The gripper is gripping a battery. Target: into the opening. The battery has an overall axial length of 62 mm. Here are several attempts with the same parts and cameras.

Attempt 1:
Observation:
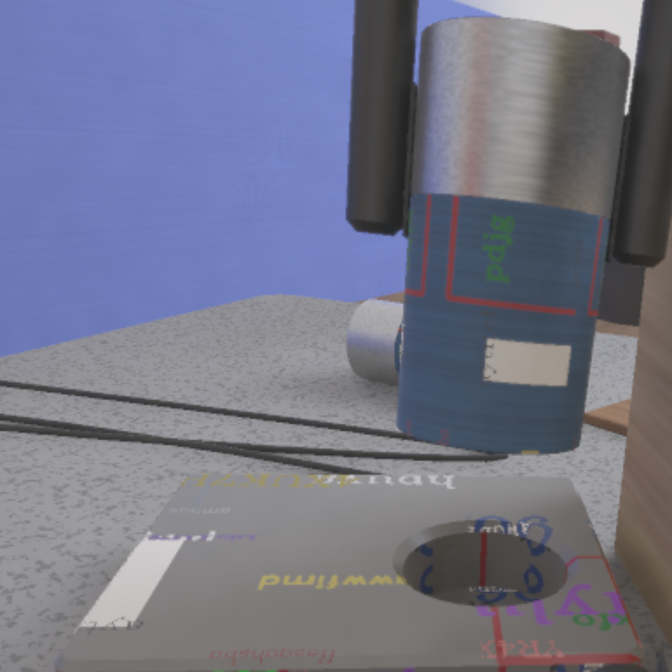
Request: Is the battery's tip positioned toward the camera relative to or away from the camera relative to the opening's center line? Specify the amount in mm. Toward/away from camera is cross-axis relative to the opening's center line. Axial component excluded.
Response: Toward, 7 mm

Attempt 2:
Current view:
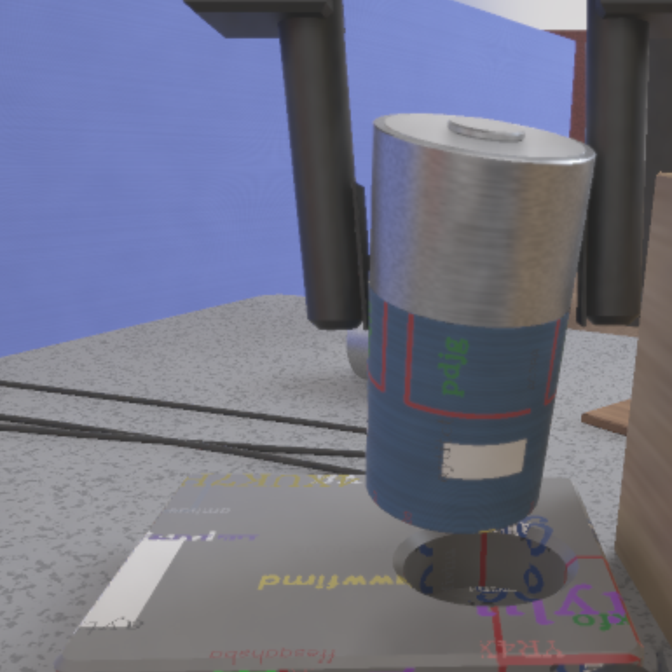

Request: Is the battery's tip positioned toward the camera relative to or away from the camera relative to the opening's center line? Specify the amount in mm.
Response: Toward, 2 mm

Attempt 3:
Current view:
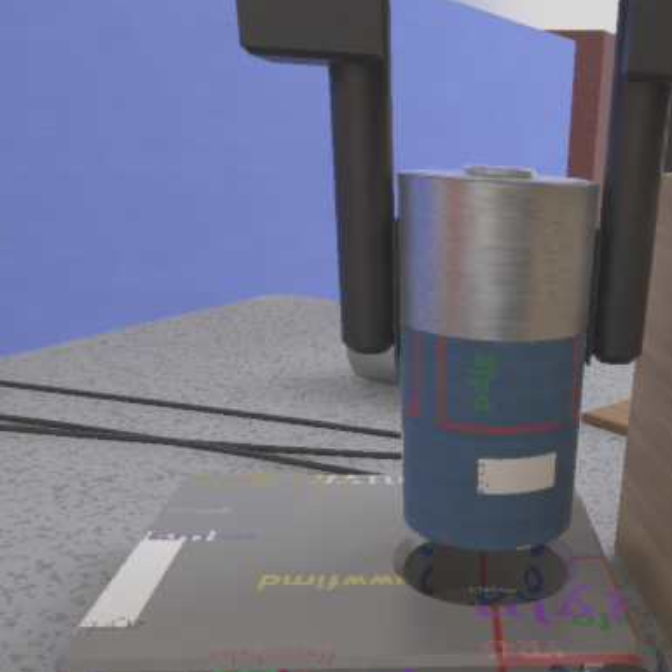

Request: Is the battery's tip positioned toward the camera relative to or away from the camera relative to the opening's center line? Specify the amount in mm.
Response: 0 mm

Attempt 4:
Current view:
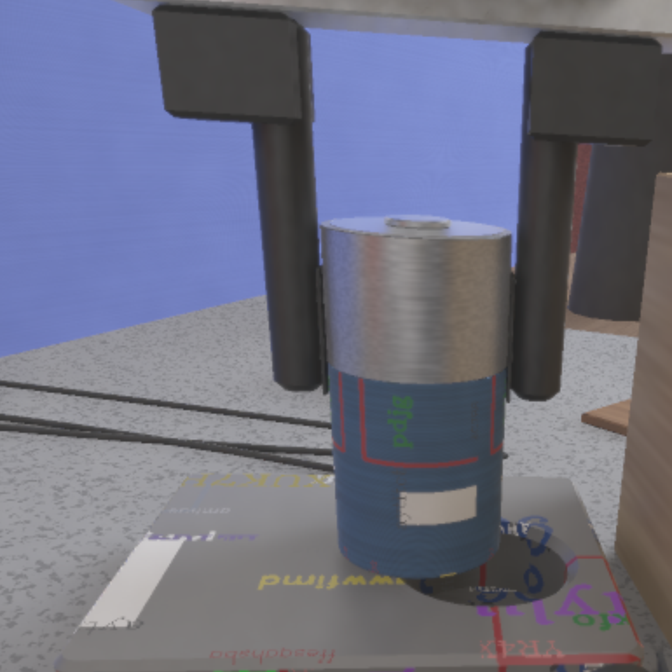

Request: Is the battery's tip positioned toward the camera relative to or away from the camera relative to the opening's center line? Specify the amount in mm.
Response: Away, 6 mm

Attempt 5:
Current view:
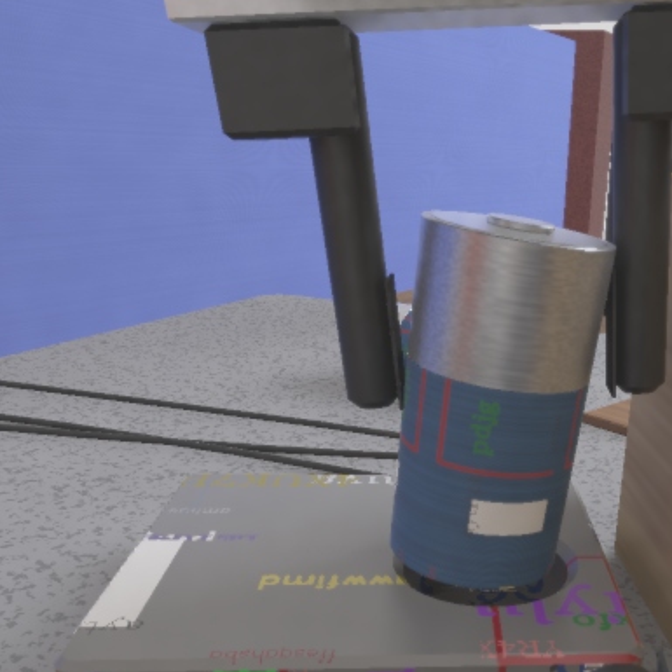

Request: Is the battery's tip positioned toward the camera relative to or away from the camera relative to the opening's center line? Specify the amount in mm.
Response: 0 mm

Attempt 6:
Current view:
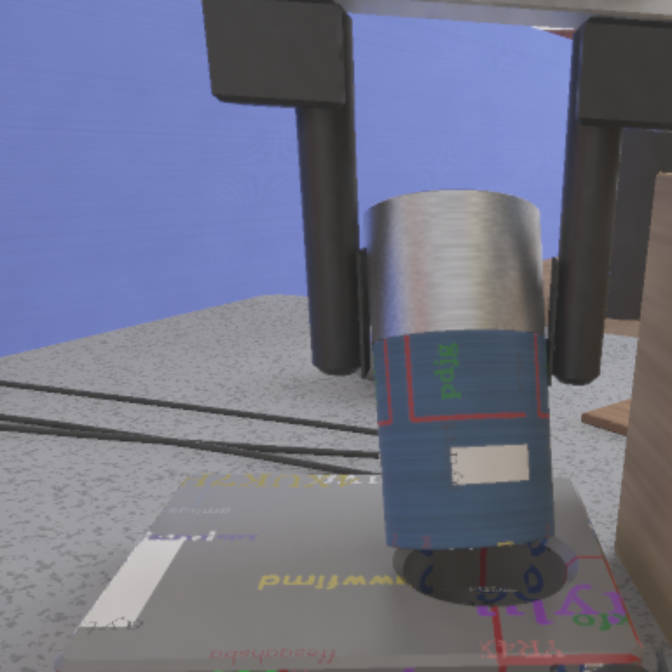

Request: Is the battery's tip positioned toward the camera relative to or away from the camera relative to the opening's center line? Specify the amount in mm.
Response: Toward, 3 mm

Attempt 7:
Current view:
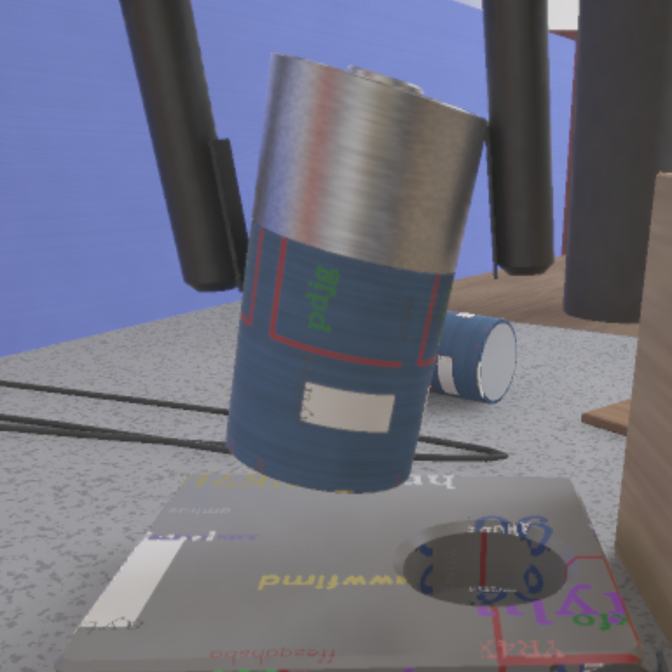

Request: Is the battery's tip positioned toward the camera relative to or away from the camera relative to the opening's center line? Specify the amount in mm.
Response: Toward, 1 mm

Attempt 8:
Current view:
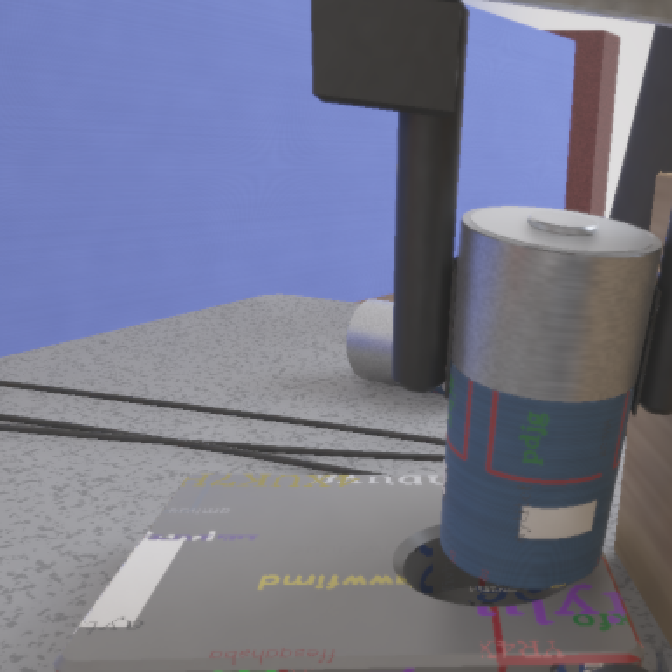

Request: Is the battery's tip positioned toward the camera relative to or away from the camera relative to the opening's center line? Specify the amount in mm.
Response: Away, 1 mm
